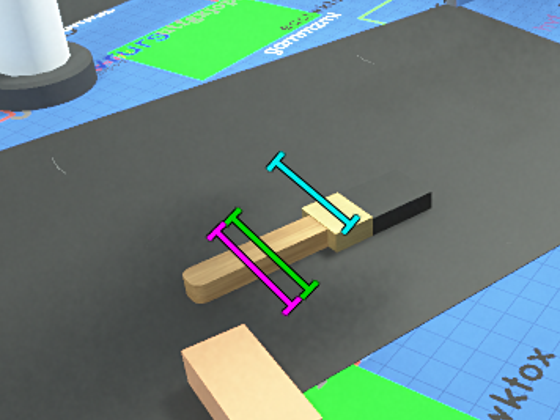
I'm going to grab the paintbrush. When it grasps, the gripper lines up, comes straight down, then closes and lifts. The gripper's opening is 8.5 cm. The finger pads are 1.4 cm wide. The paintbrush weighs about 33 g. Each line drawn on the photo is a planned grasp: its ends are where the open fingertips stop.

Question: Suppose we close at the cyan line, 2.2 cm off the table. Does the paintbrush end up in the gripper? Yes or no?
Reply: No
